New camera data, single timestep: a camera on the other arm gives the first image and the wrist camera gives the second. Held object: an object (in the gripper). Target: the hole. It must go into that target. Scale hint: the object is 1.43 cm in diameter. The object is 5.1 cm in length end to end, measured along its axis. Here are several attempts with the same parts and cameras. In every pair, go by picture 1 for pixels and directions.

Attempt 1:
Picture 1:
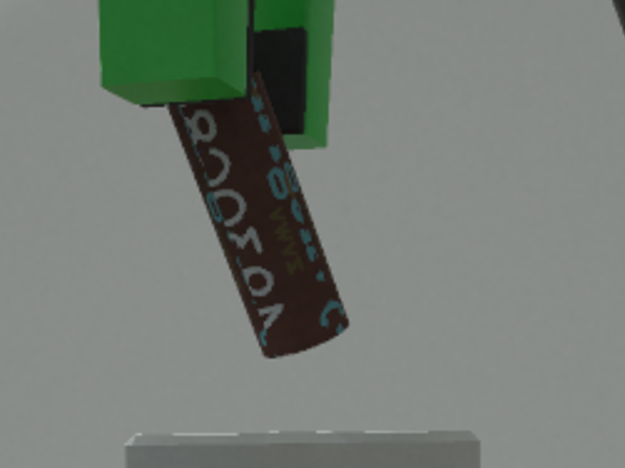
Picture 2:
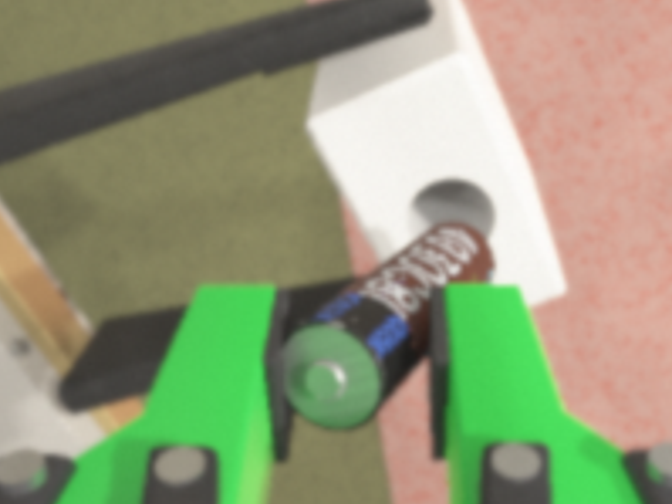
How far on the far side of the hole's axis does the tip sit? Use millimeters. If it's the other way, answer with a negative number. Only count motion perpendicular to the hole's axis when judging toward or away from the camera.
-0.3

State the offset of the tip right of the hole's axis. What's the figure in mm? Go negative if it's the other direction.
+0.5
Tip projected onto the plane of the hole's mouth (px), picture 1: [308, 432]
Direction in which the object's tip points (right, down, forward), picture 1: [0.35, 0.88, 0.32]

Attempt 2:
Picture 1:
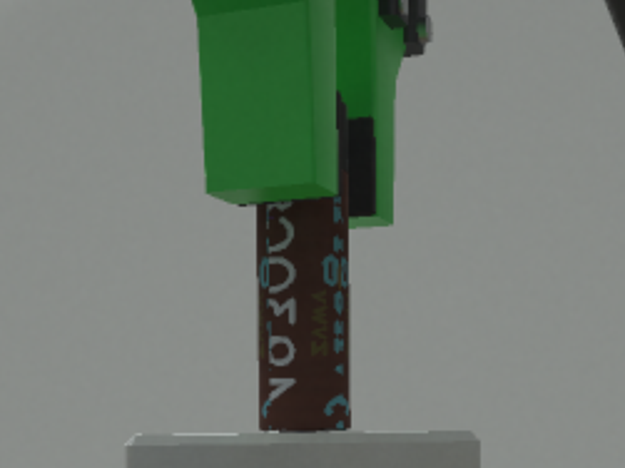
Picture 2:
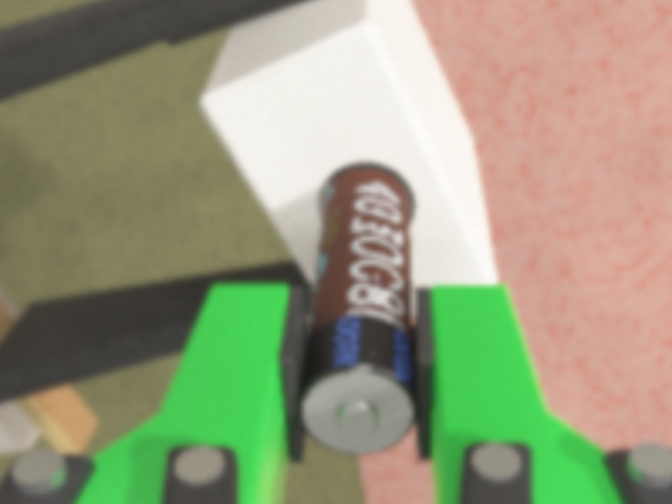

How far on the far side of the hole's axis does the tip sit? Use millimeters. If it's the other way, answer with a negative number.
0.0

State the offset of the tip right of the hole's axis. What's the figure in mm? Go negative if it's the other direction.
0.0
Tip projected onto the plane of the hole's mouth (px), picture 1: [305, 432]
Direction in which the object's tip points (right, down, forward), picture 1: [0.01, 1.00, 0.06]

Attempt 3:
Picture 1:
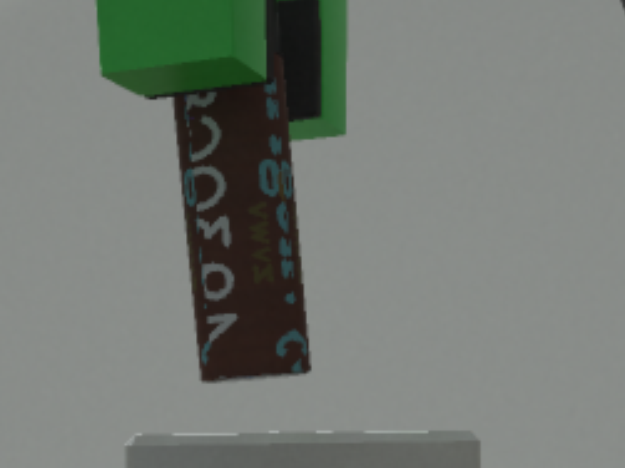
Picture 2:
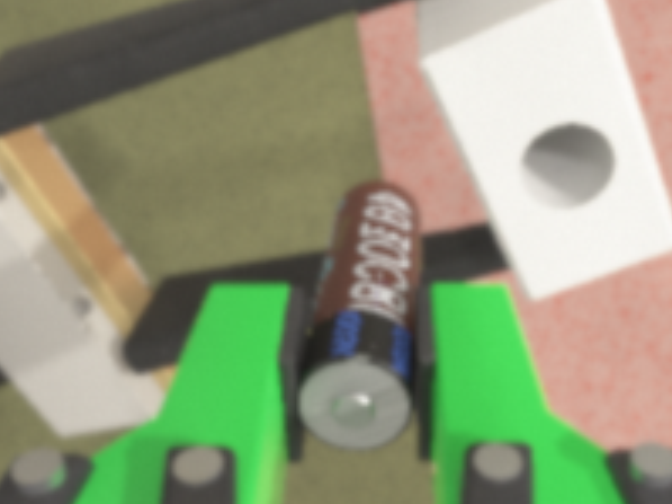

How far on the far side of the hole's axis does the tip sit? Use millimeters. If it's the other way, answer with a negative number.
-31.8

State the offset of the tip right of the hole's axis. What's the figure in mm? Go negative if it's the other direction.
-6.8
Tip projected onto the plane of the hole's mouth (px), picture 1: [257, 434]
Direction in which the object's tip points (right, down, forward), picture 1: [0.09, 0.99, 0.08]

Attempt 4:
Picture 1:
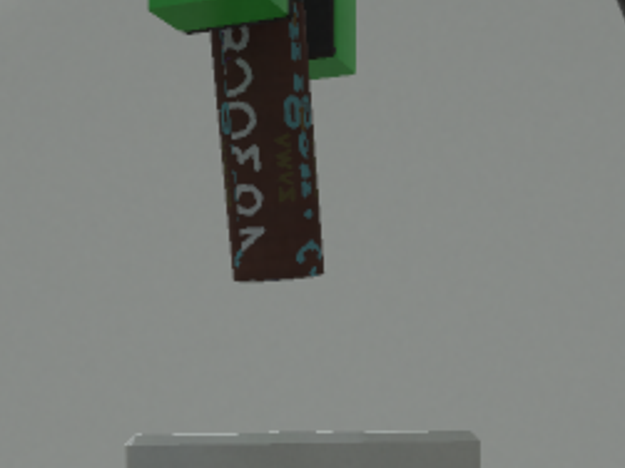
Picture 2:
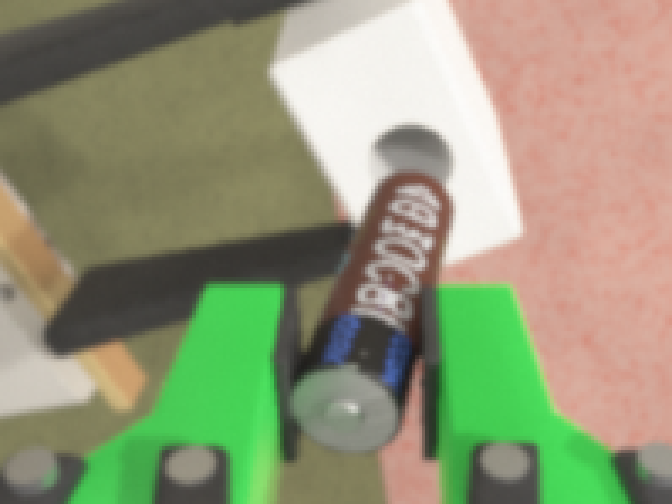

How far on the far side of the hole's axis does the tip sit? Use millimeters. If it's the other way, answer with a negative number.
+1.2

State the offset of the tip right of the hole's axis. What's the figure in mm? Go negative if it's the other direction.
-3.7
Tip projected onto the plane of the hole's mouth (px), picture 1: [281, 432]
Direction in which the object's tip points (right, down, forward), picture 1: [0.08, 0.97, 0.23]

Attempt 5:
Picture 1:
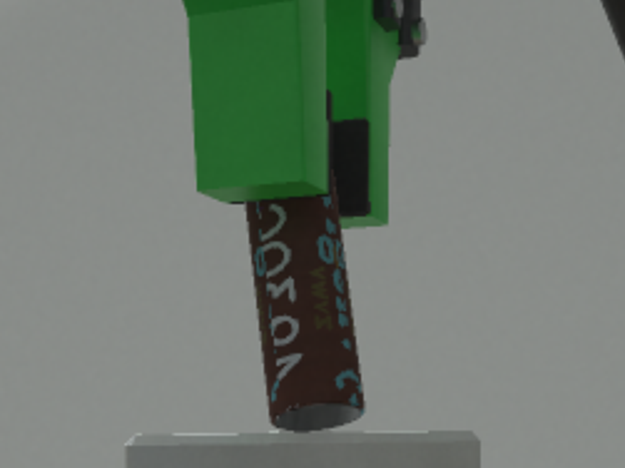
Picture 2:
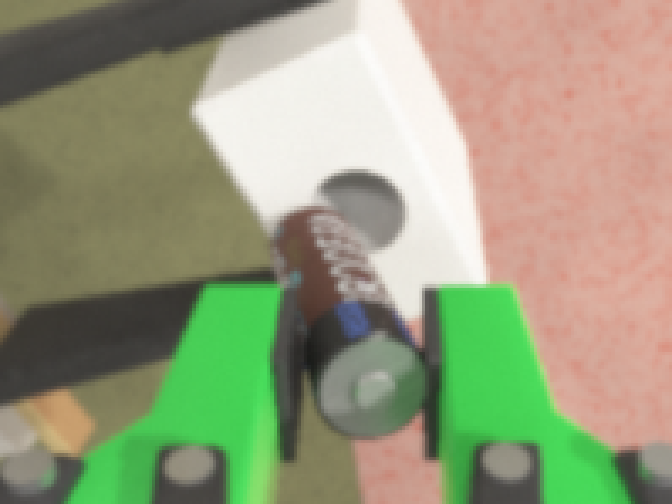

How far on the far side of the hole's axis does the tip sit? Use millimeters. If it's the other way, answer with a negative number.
-9.0

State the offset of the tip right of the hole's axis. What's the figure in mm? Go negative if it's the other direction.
+2.0
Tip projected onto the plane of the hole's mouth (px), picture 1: [318, 432]
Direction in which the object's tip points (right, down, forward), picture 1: [0.12, 0.97, -0.22]

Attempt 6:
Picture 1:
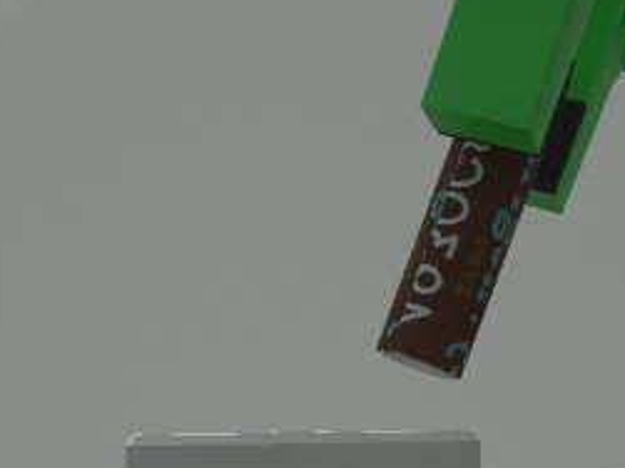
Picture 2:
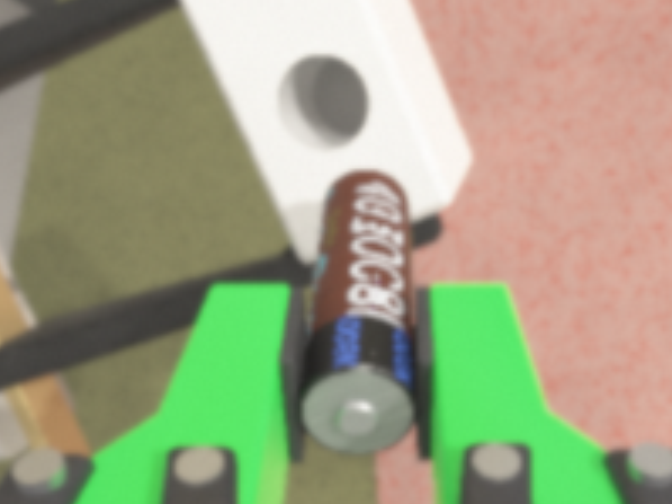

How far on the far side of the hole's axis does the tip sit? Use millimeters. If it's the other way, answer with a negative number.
+4.3

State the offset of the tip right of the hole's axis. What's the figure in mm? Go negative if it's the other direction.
+17.8
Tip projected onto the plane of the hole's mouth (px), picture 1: [417, 430]
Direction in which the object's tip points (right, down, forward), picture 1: [-0.34, 0.94, 0.04]
